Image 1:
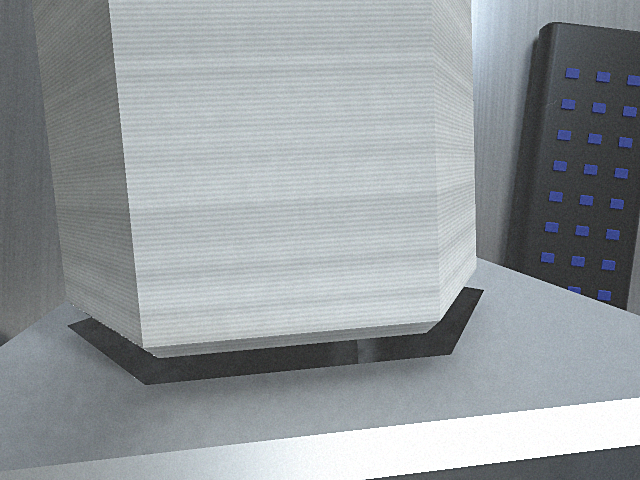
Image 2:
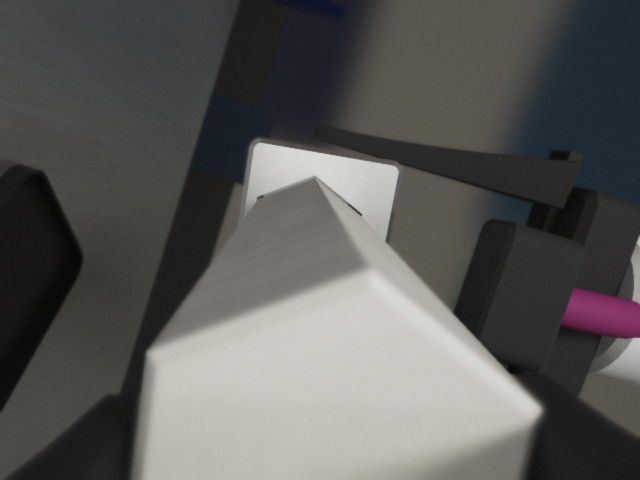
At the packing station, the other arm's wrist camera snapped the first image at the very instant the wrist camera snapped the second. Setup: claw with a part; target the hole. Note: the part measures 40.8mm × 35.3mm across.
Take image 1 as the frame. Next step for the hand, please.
It's lined up and straight, so slide it straight in.
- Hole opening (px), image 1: [285, 306]
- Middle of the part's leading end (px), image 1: [281, 295]
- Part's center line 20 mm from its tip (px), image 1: [268, 90]
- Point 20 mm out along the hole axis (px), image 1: [272, 102]
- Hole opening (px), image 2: [305, 235]
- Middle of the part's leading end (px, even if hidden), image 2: [305, 236]
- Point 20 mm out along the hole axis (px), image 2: [306, 245]
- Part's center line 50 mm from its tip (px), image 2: [308, 268]
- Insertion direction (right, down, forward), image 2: [-0.05, -0.17, 0.98]
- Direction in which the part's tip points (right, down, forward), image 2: [-0.04, -0.17, 0.98]
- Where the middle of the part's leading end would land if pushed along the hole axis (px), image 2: [304, 236]
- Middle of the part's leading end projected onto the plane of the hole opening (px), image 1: [282, 307]
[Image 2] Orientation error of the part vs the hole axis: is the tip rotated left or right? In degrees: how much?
0 deg
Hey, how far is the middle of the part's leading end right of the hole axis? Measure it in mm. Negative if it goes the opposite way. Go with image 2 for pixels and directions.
0.0
